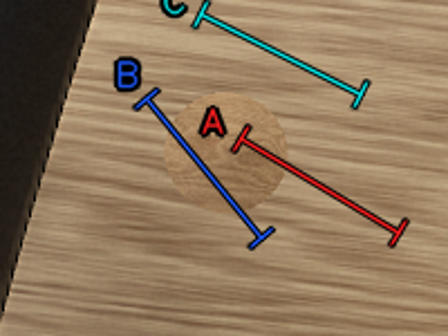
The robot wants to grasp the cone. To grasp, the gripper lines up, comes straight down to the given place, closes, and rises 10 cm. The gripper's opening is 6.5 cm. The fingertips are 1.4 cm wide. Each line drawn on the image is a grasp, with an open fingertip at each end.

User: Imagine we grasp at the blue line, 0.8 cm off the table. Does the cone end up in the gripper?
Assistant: No.
